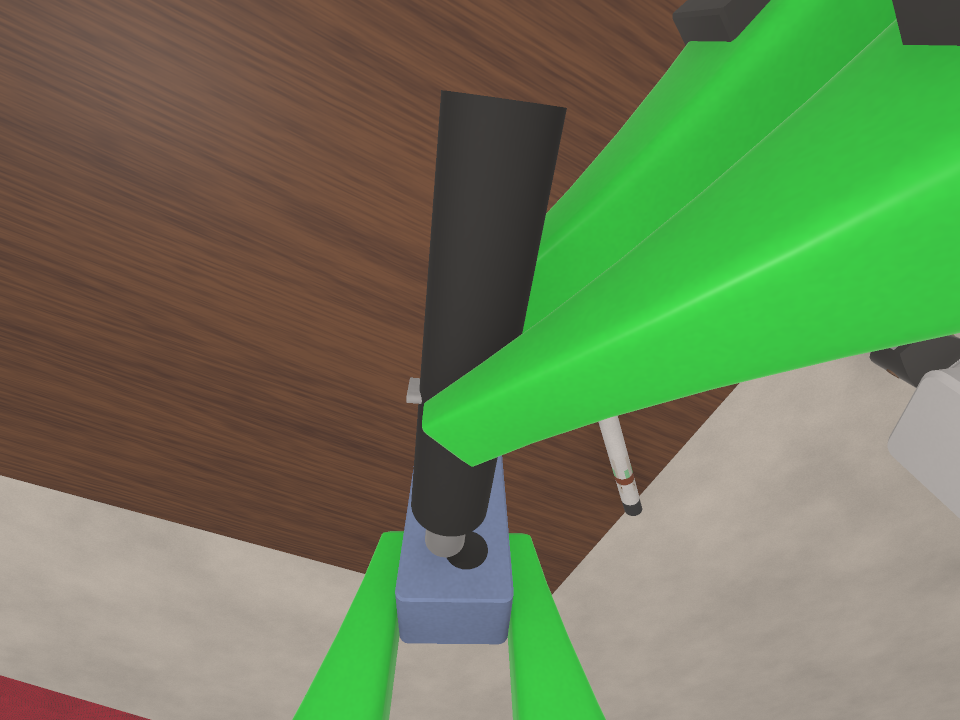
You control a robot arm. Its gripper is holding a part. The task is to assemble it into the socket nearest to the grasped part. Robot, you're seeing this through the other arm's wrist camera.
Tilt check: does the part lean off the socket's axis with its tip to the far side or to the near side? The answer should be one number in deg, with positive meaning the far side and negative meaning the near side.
-1

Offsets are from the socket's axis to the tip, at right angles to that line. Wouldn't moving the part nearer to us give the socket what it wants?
Yes

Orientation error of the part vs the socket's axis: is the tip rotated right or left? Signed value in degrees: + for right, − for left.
-5

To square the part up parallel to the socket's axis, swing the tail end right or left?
left

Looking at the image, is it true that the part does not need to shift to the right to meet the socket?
No
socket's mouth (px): (466, 549)
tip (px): (444, 540)
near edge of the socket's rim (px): (466, 569)
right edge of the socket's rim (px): (487, 549)
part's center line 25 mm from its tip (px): (456, 452)
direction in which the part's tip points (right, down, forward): [-0.12, 0.86, 0.50]
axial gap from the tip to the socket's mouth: 1.1 mm
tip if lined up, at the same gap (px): (466, 545)
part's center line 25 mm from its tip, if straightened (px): (444, 454)
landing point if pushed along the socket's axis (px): (444, 543)
